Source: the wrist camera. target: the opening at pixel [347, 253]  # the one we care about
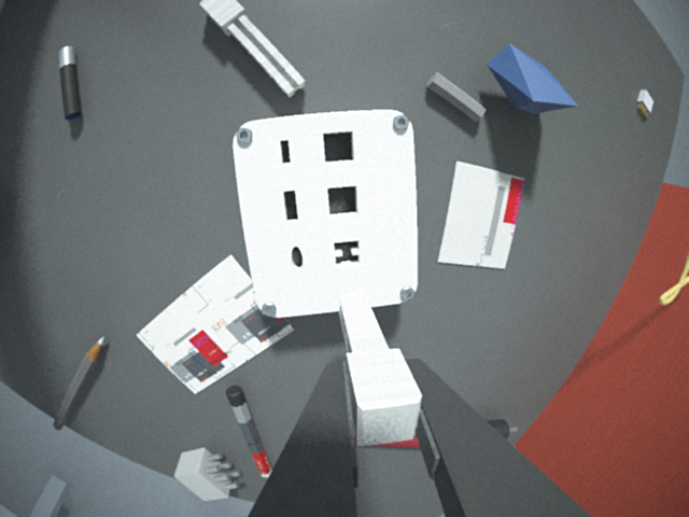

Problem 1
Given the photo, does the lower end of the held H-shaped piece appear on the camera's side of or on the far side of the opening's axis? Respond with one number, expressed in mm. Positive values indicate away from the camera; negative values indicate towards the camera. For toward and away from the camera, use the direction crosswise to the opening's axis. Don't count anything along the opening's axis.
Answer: 13

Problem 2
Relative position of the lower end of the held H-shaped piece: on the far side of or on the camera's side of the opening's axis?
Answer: Far side

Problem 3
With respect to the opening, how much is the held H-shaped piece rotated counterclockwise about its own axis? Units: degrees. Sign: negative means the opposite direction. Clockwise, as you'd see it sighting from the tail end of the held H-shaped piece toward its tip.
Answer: -3.5

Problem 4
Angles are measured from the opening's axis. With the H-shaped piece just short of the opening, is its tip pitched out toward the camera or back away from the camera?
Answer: Back away from the camera

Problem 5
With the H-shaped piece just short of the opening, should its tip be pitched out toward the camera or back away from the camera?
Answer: Out toward the camera
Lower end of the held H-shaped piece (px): (350, 301)
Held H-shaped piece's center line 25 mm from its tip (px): (360, 331)
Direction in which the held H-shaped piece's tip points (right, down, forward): [-0.12, -0.27, 0.95]
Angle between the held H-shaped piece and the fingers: 3.0°
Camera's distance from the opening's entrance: 13.9 cm
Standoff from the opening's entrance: 18 mm
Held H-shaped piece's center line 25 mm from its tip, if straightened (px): (360, 333)
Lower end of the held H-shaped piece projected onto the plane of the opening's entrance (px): (345, 284)
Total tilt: 1.9°
